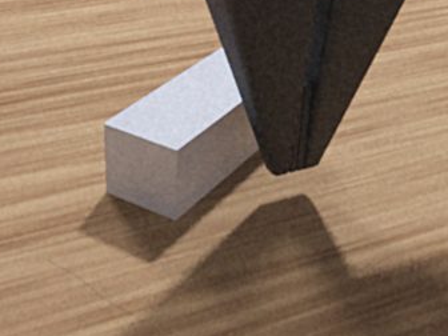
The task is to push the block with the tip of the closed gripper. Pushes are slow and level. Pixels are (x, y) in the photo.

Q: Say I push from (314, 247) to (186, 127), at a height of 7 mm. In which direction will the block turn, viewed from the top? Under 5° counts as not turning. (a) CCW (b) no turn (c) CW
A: c
